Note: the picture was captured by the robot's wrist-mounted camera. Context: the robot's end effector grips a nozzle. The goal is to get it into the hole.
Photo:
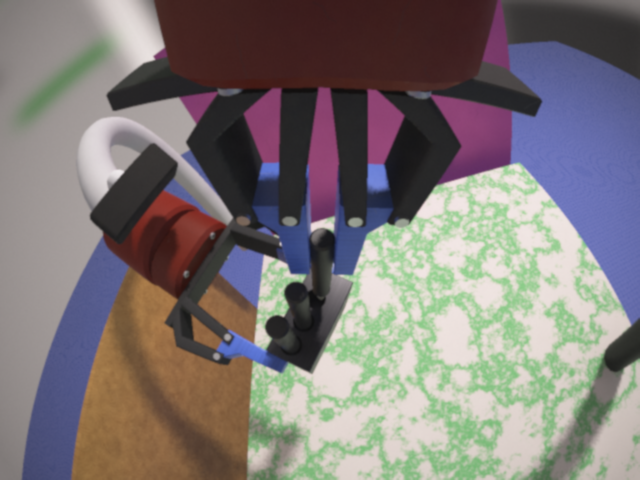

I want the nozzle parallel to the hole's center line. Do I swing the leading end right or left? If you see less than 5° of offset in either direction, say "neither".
neither
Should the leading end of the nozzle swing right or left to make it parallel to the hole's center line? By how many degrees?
0°
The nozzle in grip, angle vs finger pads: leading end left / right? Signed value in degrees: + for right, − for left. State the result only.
0
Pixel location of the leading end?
(321, 298)
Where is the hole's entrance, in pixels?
(315, 298)
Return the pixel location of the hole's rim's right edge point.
(325, 298)
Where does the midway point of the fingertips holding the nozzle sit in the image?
(322, 254)
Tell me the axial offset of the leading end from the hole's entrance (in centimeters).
0.0
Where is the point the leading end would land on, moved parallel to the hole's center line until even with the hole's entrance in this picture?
(321, 298)
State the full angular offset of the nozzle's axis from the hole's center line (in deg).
0
